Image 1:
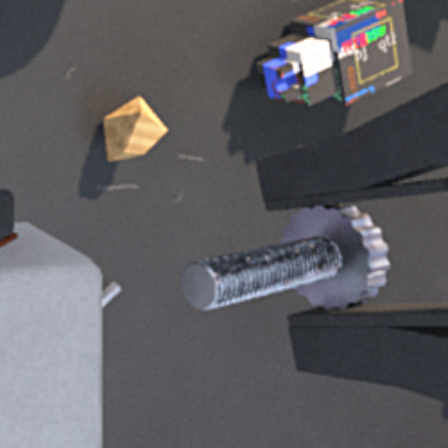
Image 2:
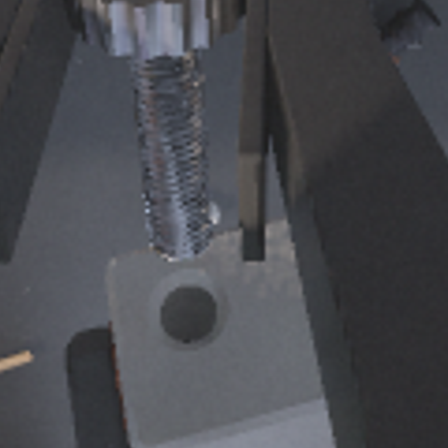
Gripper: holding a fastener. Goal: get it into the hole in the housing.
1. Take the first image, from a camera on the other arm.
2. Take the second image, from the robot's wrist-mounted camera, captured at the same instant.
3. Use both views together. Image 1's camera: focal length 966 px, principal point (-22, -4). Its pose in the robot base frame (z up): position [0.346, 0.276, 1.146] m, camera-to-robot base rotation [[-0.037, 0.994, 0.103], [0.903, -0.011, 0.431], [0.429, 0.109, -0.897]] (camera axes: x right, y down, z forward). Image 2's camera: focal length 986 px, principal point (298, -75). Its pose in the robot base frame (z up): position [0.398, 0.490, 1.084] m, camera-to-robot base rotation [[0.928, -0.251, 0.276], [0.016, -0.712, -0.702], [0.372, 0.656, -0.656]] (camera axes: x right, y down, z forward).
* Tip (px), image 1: (198, 286)
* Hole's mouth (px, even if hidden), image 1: (54, 303)
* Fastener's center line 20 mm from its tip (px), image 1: (271, 269)
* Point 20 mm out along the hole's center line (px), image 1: (166, 290)
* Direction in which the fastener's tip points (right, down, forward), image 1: [-0.79, -0.03, -0.61]
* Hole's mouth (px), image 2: (188, 309)
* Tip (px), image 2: (181, 236)
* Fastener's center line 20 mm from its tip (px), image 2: (170, 116)
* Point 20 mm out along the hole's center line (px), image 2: (183, 255)
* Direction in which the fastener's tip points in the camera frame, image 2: [0.00, 0.85, 0.53]
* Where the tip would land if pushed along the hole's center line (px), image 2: (187, 309)
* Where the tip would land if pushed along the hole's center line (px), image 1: (54, 302)
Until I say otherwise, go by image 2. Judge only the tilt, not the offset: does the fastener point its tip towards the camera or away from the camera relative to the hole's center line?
Towards
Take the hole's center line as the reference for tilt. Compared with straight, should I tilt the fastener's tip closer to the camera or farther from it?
Farther from the camera.
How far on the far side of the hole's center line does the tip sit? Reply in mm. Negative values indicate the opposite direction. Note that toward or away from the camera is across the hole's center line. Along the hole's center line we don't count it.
0.0
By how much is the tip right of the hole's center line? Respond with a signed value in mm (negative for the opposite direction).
0.0
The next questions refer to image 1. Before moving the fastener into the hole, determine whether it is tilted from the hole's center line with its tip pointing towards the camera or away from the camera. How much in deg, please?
17.8 degrees towards
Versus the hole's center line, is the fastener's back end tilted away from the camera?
Yes
